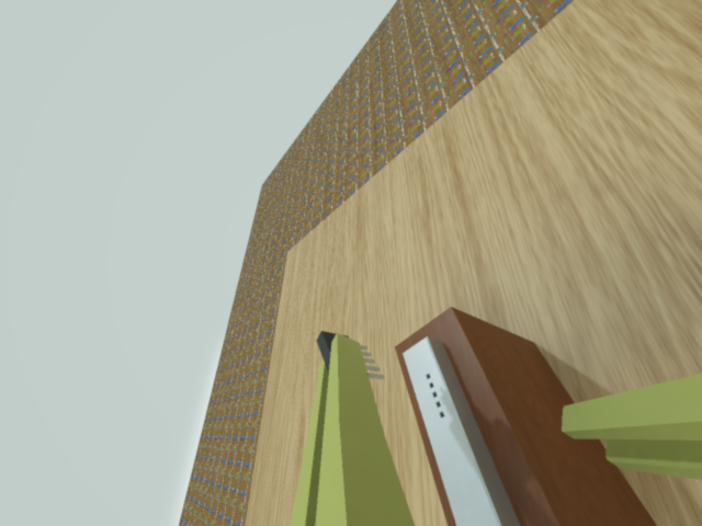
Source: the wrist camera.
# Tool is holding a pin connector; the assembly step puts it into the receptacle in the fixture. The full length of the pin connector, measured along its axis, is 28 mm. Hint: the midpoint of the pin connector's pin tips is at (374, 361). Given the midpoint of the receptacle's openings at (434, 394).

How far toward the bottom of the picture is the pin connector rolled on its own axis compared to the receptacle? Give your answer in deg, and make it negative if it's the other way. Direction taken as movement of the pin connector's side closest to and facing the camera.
-21
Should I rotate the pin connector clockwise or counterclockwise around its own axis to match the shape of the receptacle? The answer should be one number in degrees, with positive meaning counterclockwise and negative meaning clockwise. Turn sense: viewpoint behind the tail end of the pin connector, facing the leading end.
-21
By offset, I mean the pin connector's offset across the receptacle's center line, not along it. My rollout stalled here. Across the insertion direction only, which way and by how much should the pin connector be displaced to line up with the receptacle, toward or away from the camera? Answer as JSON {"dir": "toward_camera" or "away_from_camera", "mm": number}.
{"dir": "toward_camera", "mm": 5}
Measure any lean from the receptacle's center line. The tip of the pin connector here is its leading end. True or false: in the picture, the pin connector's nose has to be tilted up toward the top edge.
False
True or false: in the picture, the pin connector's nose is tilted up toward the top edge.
True
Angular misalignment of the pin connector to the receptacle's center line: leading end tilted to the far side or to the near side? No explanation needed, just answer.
Near side
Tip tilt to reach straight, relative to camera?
4° away from the camera.
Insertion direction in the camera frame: [0.78, 0.34, 0.53]
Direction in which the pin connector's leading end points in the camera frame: [0.83, 0.28, 0.48]
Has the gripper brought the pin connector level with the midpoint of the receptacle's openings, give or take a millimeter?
No
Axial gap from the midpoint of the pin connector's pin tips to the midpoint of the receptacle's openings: 41 mm
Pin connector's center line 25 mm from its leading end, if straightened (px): (333, 352)
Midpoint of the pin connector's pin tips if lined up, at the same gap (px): (378, 385)
